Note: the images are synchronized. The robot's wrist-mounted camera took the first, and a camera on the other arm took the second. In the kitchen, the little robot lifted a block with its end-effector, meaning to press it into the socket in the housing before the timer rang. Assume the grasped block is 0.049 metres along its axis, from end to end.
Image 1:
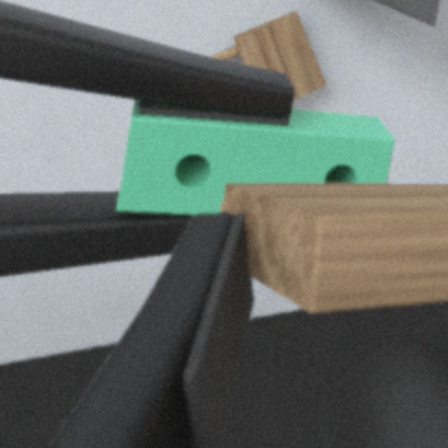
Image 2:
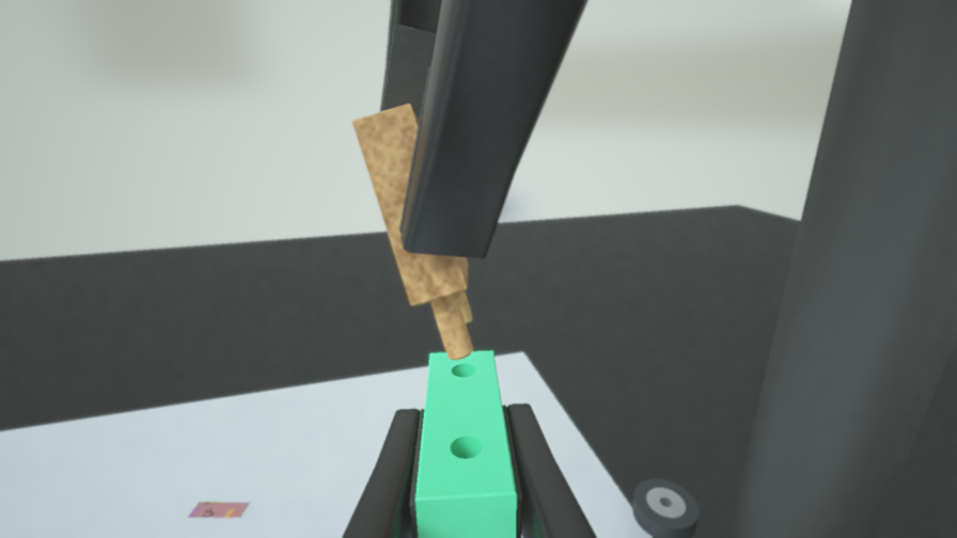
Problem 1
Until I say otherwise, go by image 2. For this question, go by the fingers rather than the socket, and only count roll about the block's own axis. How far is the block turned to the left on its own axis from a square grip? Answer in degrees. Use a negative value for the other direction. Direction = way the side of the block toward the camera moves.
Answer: 6
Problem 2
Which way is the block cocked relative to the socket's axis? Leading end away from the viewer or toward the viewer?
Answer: toward
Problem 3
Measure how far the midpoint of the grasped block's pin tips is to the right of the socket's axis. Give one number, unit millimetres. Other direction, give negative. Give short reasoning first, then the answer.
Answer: Leading end at [462, 337], socket at [464, 403]
Gap along the axis ≈ 14.0 mm
Pushed straight in, it lands at [464, 388]
Its miss has a component of 0.0 px to the left
Scale that way ≈ 4.17 px/mm
Offset = 0.0 / 4.17 = 0.0 mm
Answer: 0.0
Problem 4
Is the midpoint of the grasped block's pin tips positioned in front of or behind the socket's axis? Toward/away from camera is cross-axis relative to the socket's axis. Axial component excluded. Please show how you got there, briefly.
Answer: Image 2: leading end at [462, 337], socket at [464, 403]
Image 1: leading end at [312, 205], socket at [268, 175]
Let g be the gap along the axis, d the offset away from image 2's camera, and s the offset to the right in image 2
s ≈ 0.0 mm
In image 2 it looks 15.1 mm out along the axis: 0.81 g + 0.59 d = 15.1
In image 1 it looks 5.8 mm across the axis (right is positive): 0.91 d - 0.41 s = 5.8
Solving: g = 14.0 mm, d = 6.4 mm
Answer: behind
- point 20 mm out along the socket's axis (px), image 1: [280, 217]
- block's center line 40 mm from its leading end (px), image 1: [428, 244]
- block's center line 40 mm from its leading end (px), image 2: [411, 172]
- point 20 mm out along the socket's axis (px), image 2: [462, 326]
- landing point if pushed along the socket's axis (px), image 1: [301, 177]
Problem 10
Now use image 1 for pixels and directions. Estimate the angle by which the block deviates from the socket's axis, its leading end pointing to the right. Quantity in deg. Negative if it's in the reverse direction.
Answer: -18
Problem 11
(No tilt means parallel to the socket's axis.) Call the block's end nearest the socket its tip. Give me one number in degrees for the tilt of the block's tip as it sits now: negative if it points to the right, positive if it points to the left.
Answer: +18°
